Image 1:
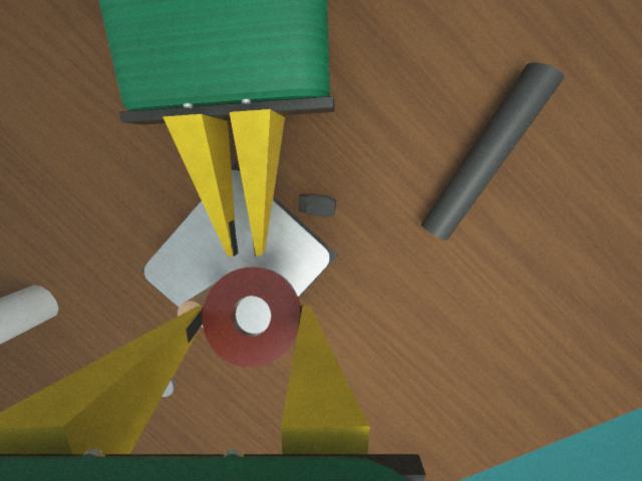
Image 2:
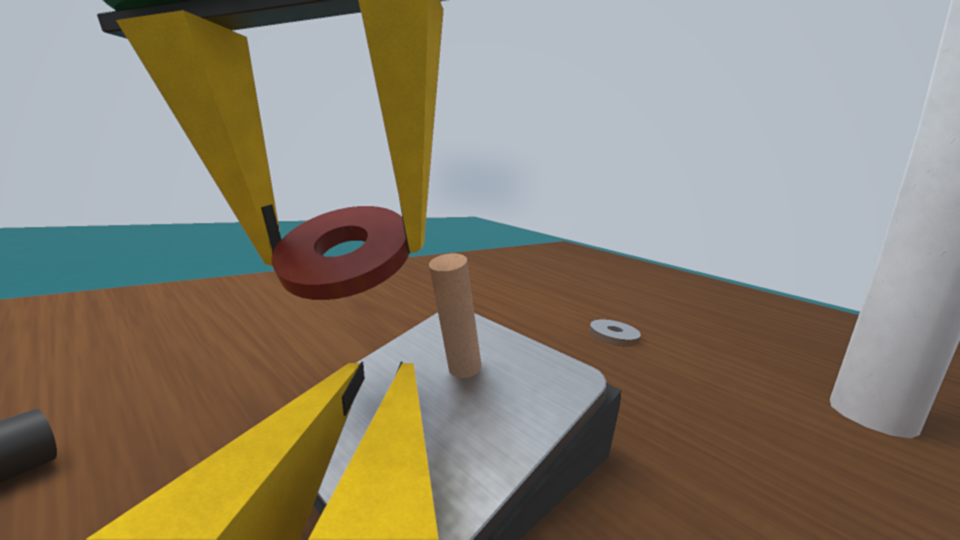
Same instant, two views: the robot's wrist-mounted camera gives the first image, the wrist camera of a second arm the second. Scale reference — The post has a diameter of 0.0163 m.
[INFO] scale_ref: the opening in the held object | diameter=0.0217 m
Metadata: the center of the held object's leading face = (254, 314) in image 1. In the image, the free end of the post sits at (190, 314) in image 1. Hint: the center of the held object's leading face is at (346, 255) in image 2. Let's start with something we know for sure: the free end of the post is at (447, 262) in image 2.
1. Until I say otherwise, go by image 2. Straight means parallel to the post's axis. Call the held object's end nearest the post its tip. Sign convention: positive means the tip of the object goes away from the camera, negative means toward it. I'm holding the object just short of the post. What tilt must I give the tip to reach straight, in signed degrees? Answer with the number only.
-11
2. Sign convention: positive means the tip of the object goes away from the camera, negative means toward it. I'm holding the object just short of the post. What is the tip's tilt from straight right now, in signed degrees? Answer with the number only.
11
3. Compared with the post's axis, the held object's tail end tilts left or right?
Left
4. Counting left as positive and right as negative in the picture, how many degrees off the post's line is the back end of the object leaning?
2°
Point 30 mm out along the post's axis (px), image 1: (163, 334)
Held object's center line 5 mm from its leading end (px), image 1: (252, 315)
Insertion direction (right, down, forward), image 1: [0.01, -0.09, 1.00]
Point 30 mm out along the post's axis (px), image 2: (436, 193)
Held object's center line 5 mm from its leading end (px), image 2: (343, 246)
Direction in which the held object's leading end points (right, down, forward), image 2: [0.10, 0.77, 0.63]
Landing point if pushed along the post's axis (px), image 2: (352, 273)
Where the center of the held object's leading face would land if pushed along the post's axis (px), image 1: (257, 309)
